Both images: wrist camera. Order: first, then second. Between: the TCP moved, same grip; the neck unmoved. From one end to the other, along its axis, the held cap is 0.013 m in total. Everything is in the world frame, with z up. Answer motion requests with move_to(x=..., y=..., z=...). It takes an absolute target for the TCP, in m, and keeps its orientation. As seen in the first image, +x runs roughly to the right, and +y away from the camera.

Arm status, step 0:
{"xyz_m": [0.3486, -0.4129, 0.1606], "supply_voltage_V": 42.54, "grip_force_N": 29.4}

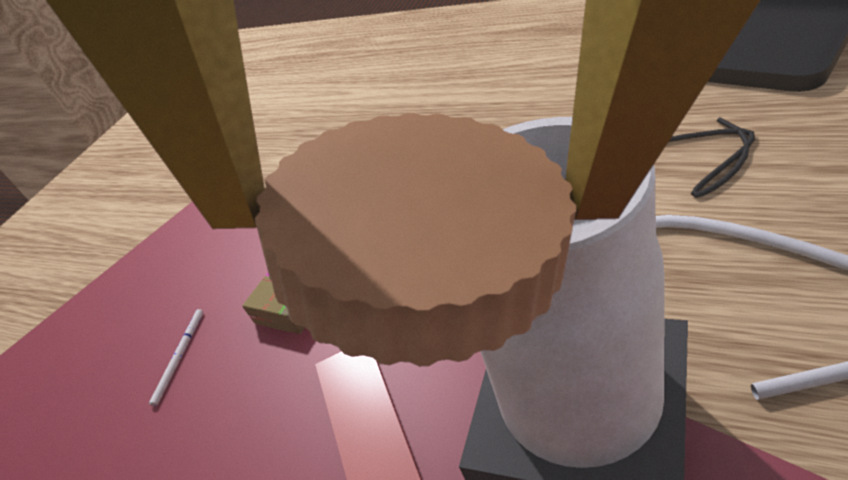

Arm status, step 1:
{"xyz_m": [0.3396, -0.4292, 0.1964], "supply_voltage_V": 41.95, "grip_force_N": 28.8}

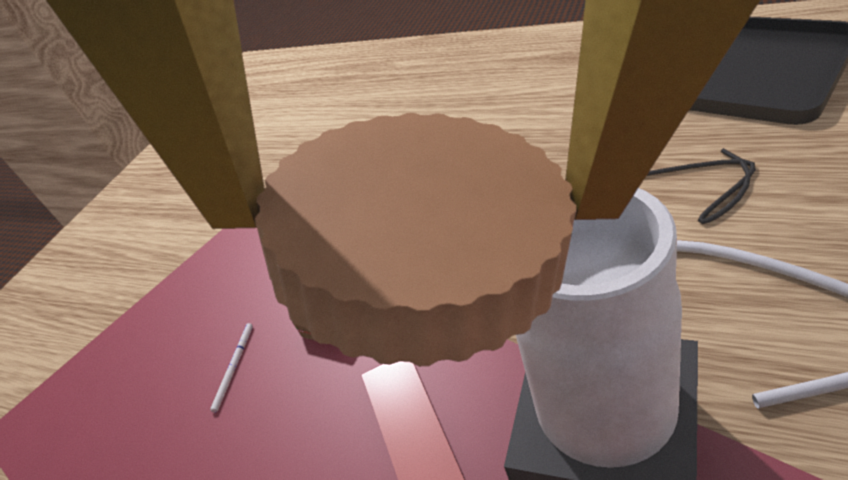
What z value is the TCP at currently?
0.1964 m

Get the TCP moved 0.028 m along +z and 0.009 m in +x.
move_to(x=0.3486, y=-0.4292, z=0.2244)
